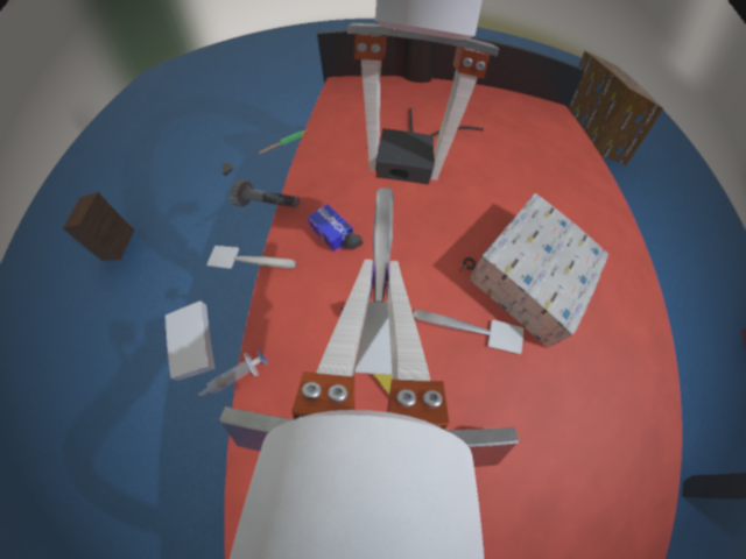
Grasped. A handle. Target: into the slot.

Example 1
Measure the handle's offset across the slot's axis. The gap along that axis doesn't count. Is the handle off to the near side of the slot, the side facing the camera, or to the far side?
near
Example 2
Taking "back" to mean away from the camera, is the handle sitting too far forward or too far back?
too far forward
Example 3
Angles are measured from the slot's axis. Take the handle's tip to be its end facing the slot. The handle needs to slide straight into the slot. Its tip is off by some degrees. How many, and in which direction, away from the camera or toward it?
1.8 degrees, away from the camera.
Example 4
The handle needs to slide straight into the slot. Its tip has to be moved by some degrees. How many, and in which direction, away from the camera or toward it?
1.8 degrees, toward the camera.
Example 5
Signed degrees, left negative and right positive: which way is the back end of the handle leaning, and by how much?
+3.2°
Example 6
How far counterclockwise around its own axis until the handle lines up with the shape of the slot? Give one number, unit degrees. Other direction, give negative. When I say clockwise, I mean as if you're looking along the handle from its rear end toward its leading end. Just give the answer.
-2.1
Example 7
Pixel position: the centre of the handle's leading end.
(385, 189)
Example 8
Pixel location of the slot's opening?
(398, 174)
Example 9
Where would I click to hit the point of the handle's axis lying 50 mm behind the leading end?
(382, 247)
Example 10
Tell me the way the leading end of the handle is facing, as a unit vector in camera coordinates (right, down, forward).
[0.07, -0.92, 0.40]
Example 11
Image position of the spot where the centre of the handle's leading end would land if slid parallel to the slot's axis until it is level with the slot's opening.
(388, 168)
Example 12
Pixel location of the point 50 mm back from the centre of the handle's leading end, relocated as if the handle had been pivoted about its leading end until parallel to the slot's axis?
(377, 248)
